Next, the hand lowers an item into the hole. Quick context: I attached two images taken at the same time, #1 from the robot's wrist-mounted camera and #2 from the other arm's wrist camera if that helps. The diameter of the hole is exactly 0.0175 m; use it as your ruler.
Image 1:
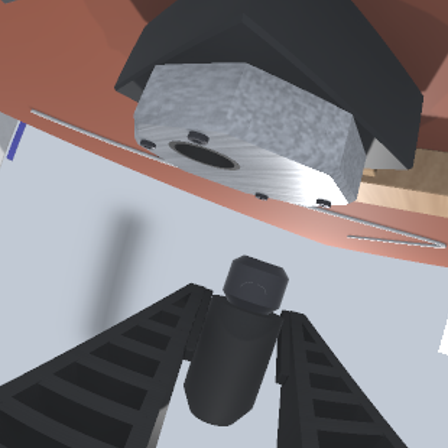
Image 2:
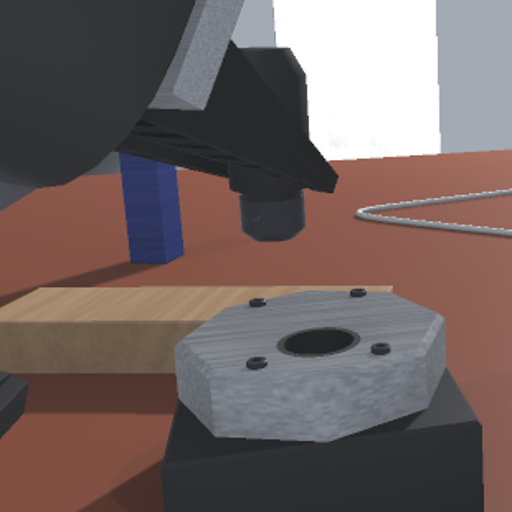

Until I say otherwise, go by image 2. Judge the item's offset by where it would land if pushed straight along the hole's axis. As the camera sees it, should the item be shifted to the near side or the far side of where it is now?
the near side
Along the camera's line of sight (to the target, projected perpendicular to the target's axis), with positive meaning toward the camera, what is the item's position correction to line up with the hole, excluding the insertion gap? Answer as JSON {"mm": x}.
{"mm": 24}
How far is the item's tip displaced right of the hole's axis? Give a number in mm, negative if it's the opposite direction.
-9
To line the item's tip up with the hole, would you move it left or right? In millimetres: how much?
9 mm right
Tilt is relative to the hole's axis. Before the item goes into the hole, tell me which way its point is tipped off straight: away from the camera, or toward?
Away
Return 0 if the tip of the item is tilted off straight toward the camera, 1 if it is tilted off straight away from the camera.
1
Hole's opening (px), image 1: (204, 156)
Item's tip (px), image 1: (263, 261)
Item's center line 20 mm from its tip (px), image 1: (241, 326)
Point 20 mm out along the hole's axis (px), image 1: (181, 227)
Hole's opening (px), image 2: (318, 341)
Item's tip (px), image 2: (274, 235)
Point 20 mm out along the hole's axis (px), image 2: (313, 263)
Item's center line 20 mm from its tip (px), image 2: (269, 163)
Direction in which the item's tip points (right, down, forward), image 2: [0.01, 0.97, 0.24]
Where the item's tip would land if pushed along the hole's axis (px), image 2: (280, 315)
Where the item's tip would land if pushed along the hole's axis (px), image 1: (284, 187)
